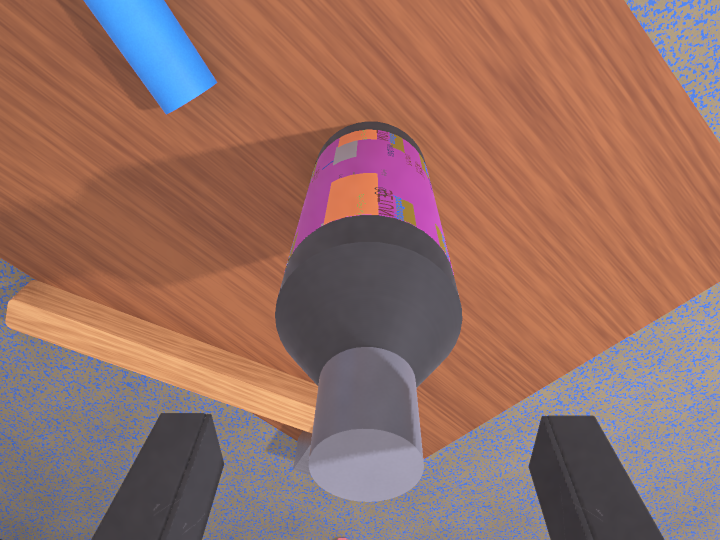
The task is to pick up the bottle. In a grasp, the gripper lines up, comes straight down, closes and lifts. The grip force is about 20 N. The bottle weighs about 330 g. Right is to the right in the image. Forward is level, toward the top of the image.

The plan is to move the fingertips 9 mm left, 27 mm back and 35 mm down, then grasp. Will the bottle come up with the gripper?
Yes
